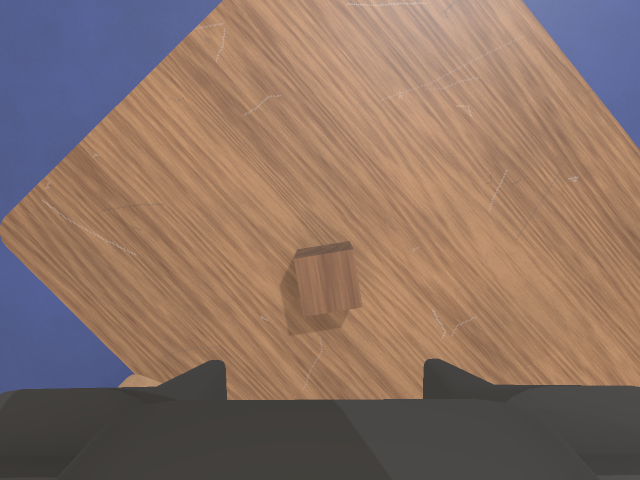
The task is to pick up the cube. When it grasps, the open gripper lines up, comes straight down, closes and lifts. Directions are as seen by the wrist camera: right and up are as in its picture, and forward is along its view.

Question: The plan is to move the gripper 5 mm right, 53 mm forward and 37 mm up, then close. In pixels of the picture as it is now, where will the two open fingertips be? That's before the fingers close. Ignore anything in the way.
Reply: (268, 244) and (402, 243)

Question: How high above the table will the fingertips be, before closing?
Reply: 4 mm

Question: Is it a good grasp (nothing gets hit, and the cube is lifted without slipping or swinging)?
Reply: Yes

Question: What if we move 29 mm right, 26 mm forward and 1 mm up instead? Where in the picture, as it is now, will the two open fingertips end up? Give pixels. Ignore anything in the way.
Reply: (332, 354) and (492, 353)

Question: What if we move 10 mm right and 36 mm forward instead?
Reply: (276, 350) and (426, 349)

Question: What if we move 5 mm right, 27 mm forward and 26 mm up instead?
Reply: (259, 276) and (417, 275)

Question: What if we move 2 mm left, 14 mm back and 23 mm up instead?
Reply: (204, 306) and (430, 305)
